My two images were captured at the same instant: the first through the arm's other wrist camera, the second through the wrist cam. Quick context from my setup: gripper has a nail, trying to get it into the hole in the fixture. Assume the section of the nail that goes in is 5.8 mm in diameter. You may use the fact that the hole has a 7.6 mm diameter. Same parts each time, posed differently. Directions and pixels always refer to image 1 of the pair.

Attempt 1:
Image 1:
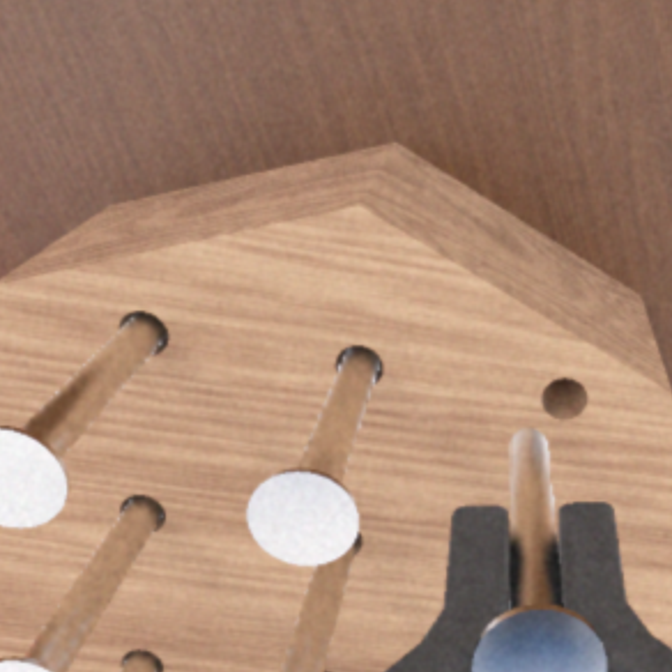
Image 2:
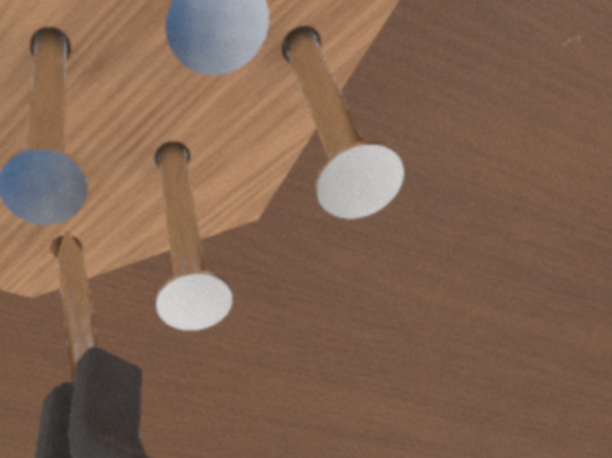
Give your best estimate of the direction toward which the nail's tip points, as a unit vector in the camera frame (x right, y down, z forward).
[-0.05, -0.32, 0.95]

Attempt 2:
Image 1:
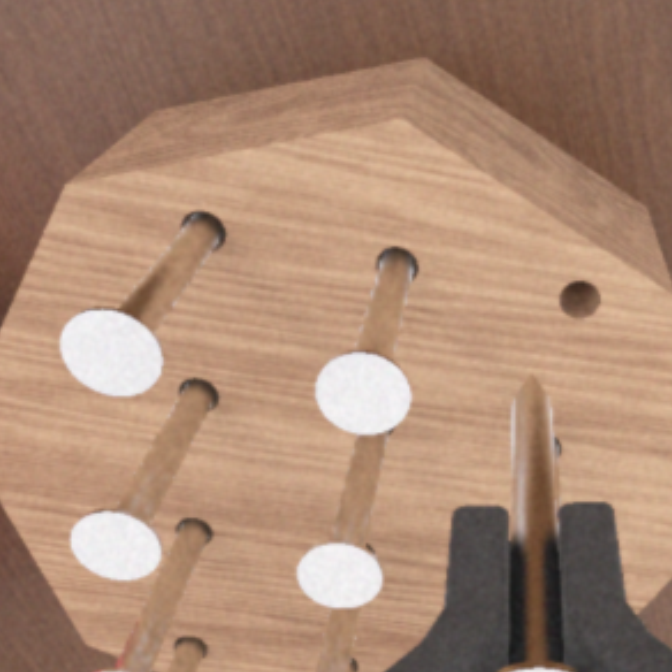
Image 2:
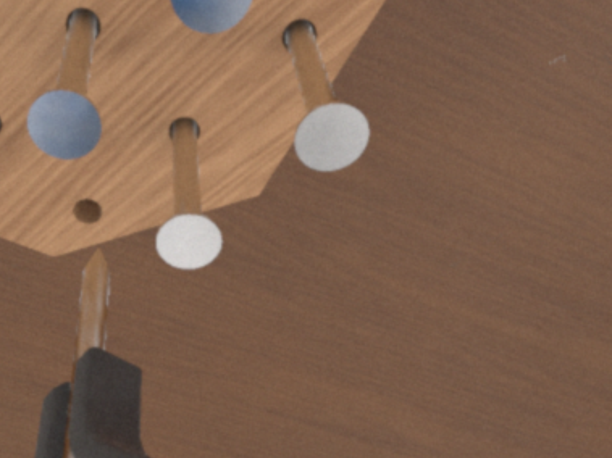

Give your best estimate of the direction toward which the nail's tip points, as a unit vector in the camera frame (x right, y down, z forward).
[-0.04, -0.52, 0.85]

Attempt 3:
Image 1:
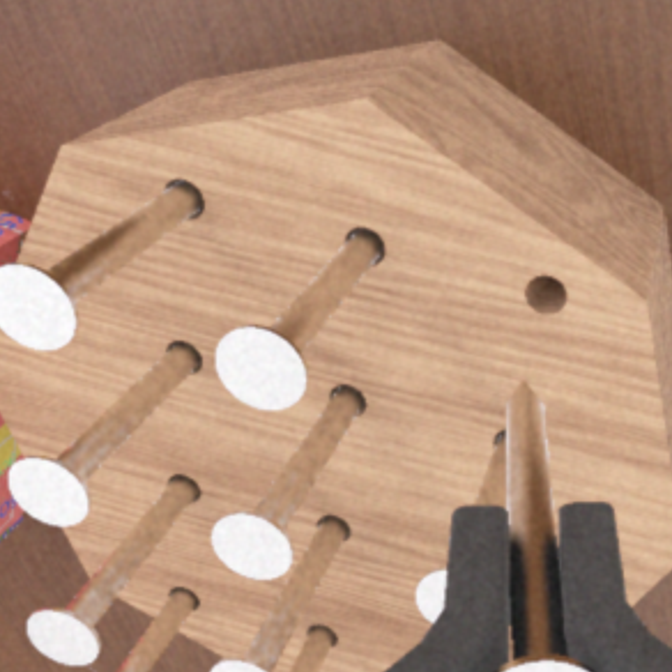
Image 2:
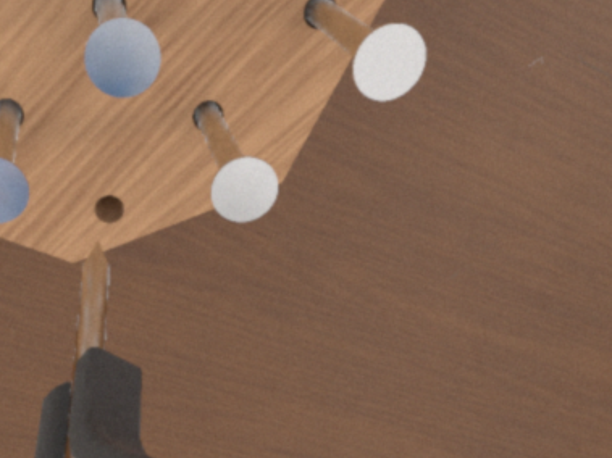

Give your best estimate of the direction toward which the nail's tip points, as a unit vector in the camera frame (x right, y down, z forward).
[-0.07, -0.50, 0.87]

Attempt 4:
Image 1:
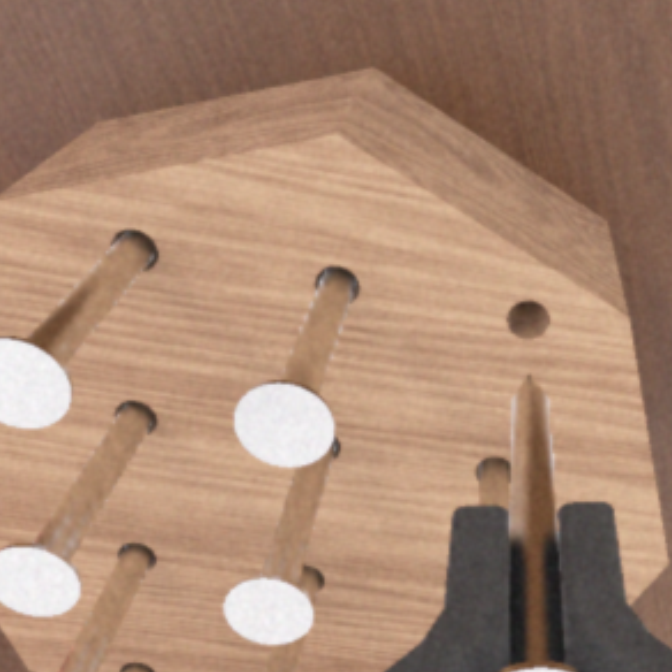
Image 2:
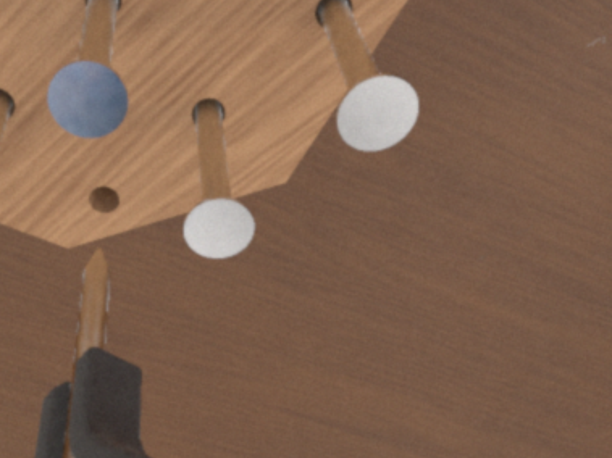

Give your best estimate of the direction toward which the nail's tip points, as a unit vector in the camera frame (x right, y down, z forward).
[-0.04, -0.52, 0.85]

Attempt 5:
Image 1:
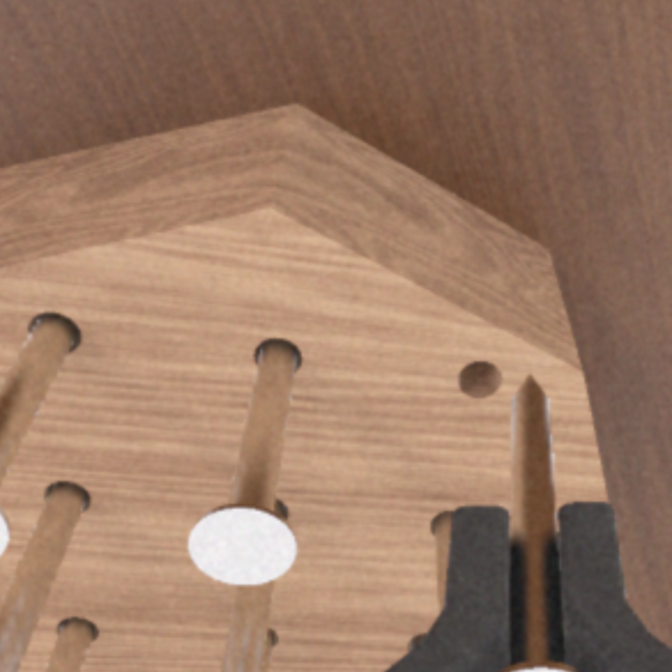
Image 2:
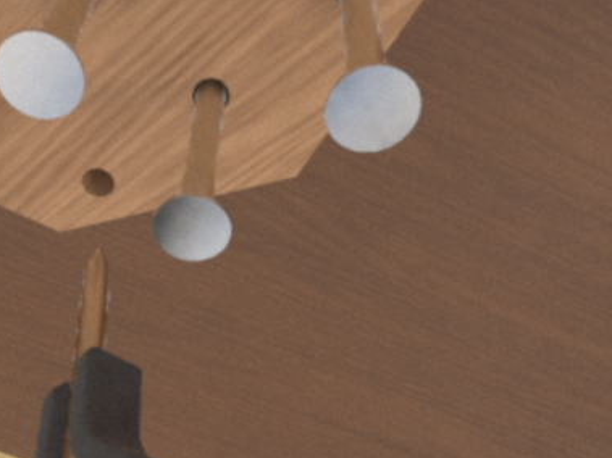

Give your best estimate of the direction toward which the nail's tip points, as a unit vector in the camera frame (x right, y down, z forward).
[-0.04, -0.52, 0.85]
